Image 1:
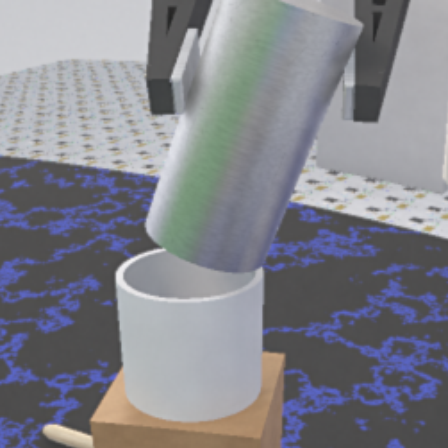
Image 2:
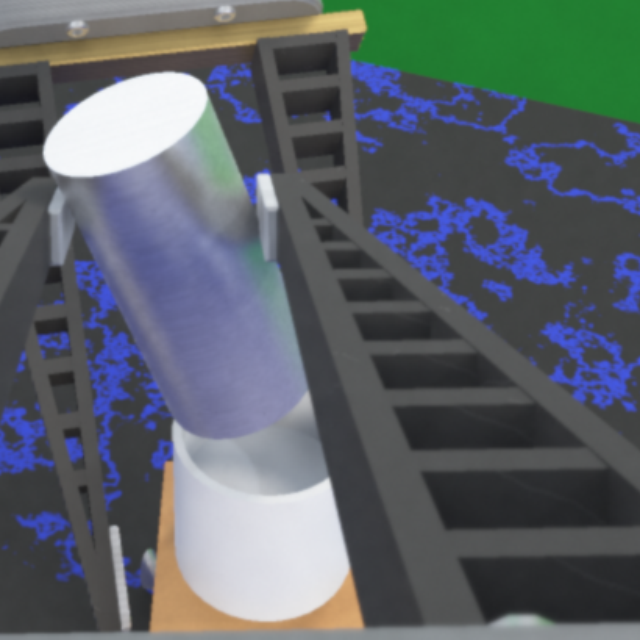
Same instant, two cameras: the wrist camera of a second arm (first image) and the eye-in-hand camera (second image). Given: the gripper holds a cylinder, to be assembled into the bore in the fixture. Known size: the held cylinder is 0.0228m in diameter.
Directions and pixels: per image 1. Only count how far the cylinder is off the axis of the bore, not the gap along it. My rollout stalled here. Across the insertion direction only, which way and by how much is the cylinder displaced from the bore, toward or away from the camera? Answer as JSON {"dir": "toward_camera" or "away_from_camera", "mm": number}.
{"dir": "toward_camera", "mm": 3.2}
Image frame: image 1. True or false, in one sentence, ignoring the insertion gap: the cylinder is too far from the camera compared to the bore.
False, it is not too far from the camera.
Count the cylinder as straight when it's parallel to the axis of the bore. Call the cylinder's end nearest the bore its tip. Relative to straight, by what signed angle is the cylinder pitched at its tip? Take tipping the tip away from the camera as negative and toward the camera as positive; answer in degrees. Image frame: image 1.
-5°
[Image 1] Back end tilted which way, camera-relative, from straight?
Toward the camera.
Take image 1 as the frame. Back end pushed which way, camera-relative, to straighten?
Away from the camera.
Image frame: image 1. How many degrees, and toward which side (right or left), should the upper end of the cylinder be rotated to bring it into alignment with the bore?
19° to the left
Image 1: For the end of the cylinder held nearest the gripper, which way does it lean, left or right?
right
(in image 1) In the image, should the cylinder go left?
Yes
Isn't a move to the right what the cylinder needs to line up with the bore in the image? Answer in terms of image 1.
No
